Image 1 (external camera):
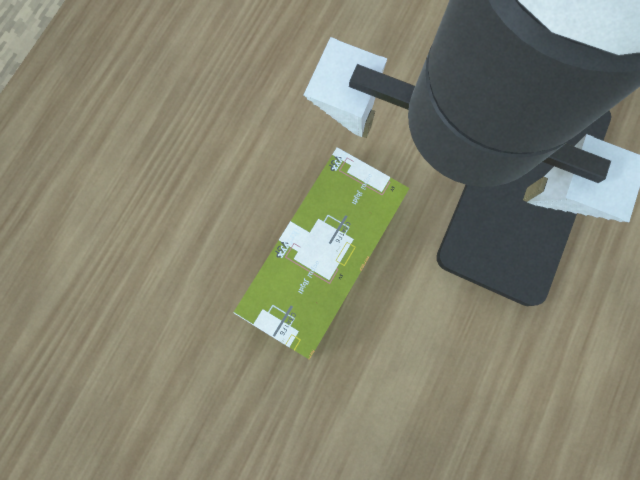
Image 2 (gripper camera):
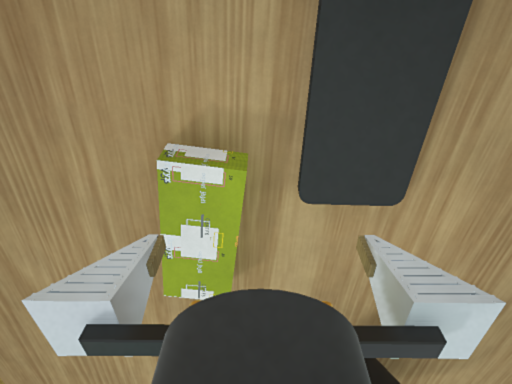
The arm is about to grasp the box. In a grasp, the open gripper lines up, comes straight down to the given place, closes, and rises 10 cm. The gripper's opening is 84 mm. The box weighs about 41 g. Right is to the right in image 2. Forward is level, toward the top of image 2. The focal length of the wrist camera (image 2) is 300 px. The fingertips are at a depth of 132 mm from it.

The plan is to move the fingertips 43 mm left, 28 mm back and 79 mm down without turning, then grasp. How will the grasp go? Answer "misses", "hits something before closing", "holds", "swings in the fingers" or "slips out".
holds
